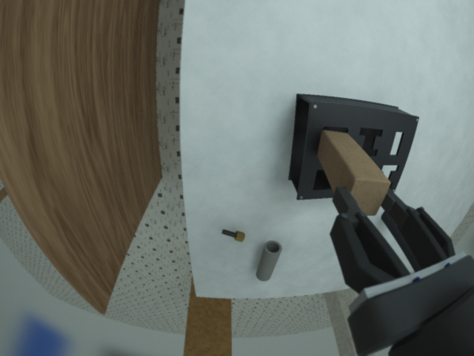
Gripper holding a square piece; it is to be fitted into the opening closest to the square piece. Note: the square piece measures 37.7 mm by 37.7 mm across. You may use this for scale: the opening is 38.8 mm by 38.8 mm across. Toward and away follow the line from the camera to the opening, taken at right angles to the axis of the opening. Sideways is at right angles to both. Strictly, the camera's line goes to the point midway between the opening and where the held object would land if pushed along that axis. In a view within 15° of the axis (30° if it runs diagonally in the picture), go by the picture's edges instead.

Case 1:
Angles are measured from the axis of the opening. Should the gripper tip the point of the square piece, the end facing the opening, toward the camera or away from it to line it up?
Toward the camera
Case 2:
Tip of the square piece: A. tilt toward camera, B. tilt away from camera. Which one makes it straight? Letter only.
A
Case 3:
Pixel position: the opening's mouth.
(333,141)
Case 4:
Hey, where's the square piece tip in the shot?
(332,144)
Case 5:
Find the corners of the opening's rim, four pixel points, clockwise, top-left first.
(322,126), (348,127), (343,154), (318,154)
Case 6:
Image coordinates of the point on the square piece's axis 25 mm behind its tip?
(338,153)
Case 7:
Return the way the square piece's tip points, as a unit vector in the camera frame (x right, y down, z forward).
[0.14, -0.53, 0.84]
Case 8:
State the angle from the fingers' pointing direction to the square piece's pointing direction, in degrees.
8°
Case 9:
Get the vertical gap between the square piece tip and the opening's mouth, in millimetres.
3 mm
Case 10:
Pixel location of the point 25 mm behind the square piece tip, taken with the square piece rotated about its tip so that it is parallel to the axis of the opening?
(341,153)
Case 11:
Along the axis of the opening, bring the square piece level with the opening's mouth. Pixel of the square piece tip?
(331,144)
